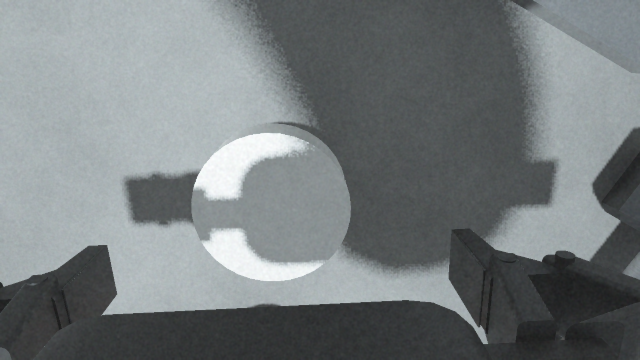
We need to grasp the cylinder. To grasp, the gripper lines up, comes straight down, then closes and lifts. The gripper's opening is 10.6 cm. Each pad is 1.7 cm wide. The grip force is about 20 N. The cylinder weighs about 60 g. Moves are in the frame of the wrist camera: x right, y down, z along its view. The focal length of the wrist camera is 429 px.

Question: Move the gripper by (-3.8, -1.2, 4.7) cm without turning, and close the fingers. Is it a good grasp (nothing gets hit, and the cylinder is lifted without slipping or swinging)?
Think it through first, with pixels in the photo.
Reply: Open fingertips: (76, 218) and (327, 207)
Their height above the table: 1.2 cm
Way in: a finger hits the cylinder at (329, 233).
Answer: No.

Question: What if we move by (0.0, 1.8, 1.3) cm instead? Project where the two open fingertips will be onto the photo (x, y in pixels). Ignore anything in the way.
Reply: (130, 315) and (438, 300)

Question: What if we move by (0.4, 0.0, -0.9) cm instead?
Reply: (112, 276) and (474, 259)

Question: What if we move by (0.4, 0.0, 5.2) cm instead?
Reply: (179, 244) and (422, 233)

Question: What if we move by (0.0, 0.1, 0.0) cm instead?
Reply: (112, 272) and (449, 257)

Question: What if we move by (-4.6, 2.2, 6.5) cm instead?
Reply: (80, 287) and (308, 276)

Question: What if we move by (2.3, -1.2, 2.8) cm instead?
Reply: (210, 221) and (487, 209)

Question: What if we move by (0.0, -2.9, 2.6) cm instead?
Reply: (146, 178) and (429, 166)
